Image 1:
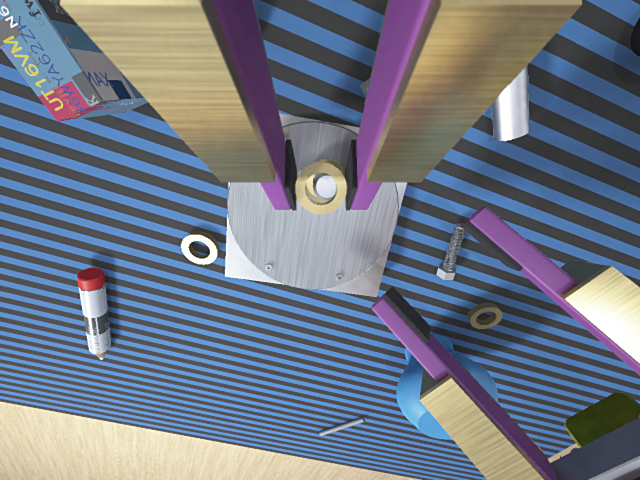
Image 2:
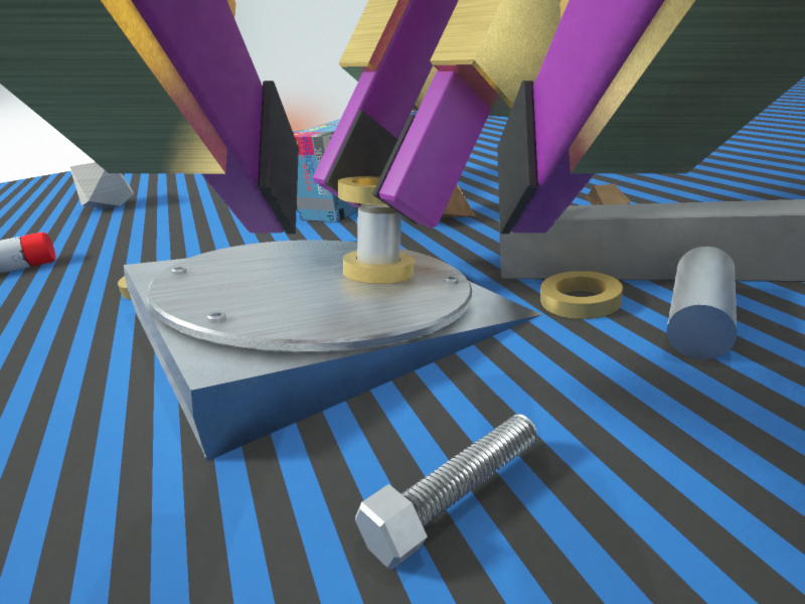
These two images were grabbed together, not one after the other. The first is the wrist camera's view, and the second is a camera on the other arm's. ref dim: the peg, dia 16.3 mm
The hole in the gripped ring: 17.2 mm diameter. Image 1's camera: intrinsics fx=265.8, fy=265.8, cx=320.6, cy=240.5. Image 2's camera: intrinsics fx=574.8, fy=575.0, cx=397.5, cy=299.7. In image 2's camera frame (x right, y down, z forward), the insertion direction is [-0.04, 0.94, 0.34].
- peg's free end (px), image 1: [327, 186]
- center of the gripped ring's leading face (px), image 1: [321, 187]
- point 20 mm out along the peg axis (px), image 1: [328, 193]
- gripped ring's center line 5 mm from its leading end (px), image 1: [321, 189]
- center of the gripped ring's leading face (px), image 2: [374, 197]
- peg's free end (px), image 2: [380, 204]
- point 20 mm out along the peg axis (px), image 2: [381, 148]
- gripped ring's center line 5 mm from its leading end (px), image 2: [374, 184]
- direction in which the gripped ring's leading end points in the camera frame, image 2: [-0.03, 0.94, 0.34]
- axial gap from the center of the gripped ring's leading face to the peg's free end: 1.9 mm
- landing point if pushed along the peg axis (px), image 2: [374, 202]
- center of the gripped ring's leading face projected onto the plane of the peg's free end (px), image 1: [321, 186]
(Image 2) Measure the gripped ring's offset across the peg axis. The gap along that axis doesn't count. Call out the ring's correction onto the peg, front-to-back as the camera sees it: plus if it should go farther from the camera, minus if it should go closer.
-2.7 mm
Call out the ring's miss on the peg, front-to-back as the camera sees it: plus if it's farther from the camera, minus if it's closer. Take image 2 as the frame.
+2.7 mm
